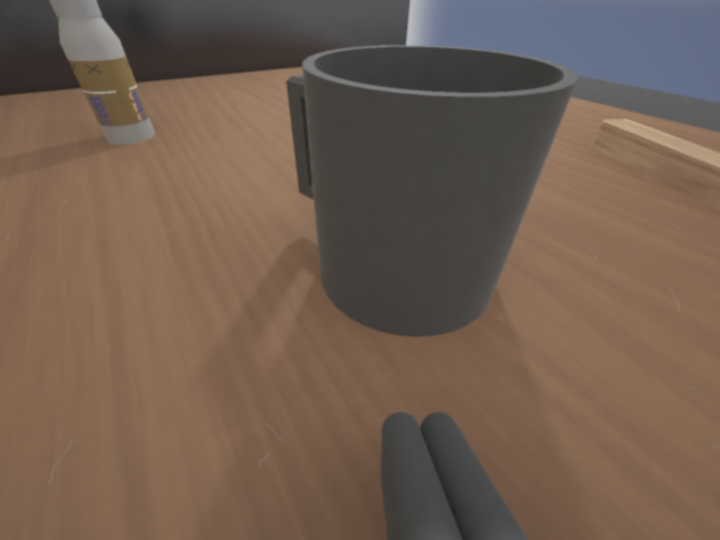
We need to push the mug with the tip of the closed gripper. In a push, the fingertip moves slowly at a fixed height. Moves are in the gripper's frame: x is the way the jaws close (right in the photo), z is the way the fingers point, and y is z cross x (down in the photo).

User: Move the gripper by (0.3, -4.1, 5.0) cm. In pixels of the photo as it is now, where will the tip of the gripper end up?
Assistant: (402, 286)

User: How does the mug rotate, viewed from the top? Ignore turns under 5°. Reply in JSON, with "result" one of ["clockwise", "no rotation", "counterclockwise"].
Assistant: {"result": "no rotation"}

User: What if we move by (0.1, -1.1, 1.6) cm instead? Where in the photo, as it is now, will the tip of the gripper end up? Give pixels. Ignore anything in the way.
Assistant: (412, 387)
